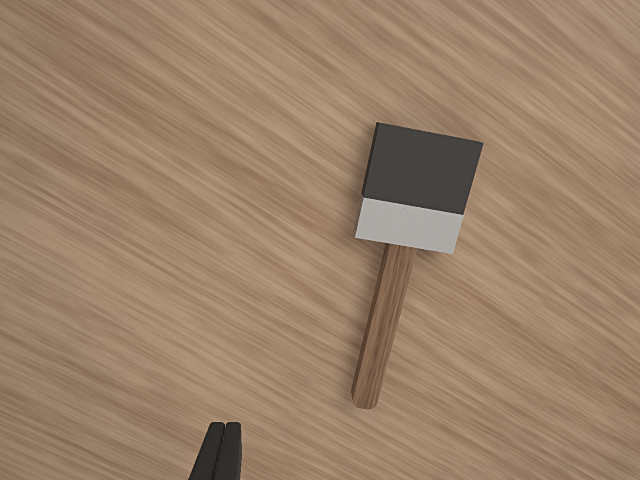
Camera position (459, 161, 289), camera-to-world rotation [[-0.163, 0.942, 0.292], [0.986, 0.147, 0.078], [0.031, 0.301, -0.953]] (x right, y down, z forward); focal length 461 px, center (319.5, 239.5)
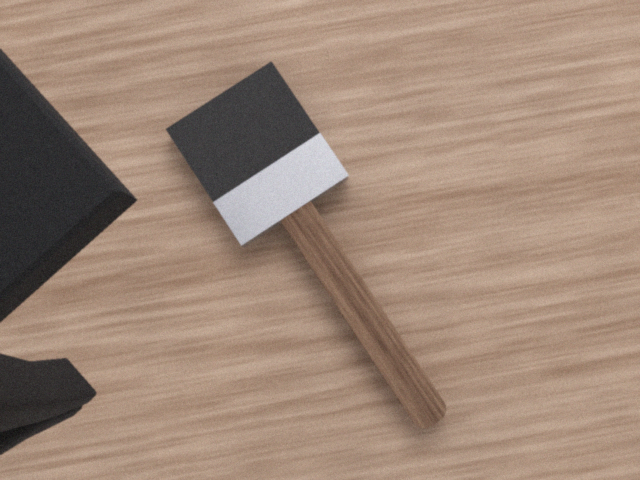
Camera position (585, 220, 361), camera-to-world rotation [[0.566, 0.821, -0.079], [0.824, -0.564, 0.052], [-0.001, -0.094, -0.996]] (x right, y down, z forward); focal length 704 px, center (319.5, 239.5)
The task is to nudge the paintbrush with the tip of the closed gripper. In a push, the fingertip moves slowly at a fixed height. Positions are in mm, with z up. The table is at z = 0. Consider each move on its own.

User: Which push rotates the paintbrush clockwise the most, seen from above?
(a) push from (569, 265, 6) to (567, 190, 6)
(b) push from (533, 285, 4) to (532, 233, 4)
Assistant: (a)

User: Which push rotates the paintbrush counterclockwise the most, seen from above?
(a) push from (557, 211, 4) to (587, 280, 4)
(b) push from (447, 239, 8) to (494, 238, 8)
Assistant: (a)

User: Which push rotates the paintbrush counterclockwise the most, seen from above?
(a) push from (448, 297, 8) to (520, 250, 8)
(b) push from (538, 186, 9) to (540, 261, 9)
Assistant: (a)

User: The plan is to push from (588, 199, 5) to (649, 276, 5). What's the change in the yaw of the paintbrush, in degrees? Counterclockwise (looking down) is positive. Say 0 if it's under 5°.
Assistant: 22
